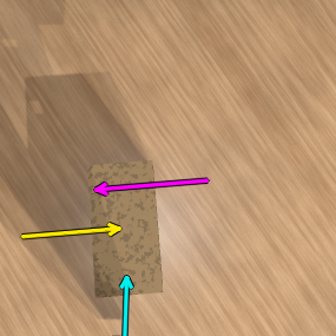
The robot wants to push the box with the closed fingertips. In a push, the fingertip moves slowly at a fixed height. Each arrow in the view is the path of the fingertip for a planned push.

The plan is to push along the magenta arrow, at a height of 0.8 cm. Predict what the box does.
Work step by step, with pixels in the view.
The push goes from [206, 180] to [96, 189].
In the view, it goes mostly left.
The center of mass is at [127, 227].
The push's line passes above the center of mass.
Pushing left, above the center of mass, turns it counterclockwise.
Answer: It slides, and turns counterclockwise by about 55° (seen from above).
